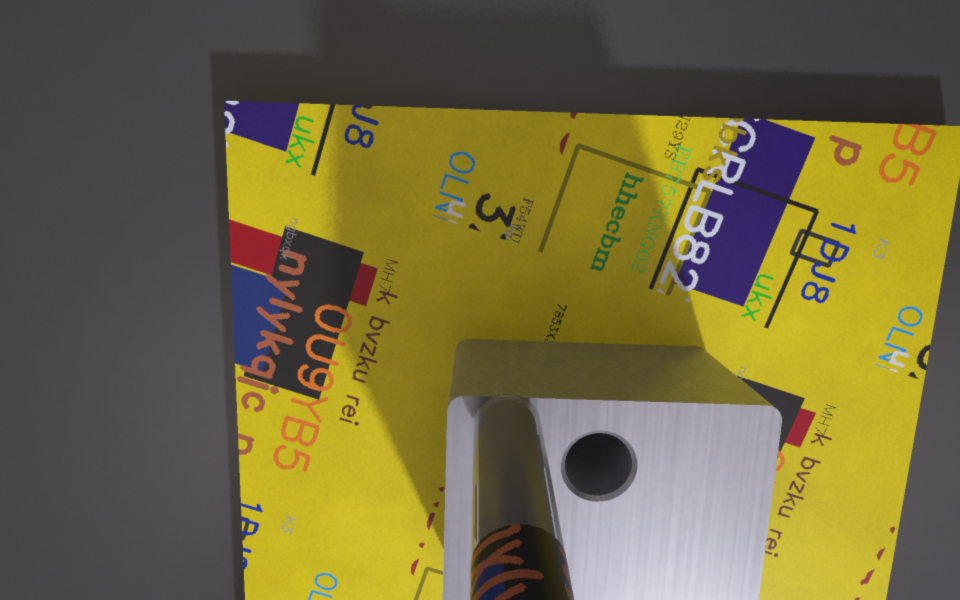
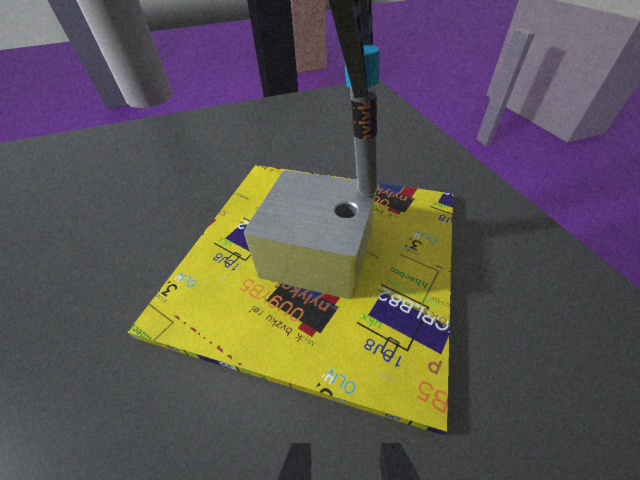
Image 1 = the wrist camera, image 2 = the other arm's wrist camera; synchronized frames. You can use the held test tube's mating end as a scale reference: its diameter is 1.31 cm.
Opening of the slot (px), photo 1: (599, 466)
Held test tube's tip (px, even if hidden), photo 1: (506, 421)
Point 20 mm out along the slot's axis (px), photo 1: (620, 520)
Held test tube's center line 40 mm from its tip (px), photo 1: (519, 567)
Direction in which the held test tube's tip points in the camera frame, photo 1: [0.00, -0.30, 0.95]
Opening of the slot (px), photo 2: (346, 209)
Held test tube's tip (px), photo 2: (368, 190)
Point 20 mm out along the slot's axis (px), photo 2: (346, 183)
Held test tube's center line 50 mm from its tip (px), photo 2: (364, 114)
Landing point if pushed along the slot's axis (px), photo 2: (367, 193)
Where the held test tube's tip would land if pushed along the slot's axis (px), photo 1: (506, 417)
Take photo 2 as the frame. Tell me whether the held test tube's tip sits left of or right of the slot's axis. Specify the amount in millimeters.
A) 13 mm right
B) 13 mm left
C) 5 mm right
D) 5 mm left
A
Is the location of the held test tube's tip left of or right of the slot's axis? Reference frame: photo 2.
Right
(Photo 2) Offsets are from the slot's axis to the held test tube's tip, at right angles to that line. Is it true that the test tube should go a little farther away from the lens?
No
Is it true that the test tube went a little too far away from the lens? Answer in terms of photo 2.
Yes
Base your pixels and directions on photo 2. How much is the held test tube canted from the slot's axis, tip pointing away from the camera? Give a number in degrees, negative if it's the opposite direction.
-1
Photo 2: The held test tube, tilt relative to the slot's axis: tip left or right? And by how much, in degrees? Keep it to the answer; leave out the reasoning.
Right, 6°
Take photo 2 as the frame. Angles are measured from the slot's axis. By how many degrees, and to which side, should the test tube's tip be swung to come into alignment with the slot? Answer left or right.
6 degrees, left
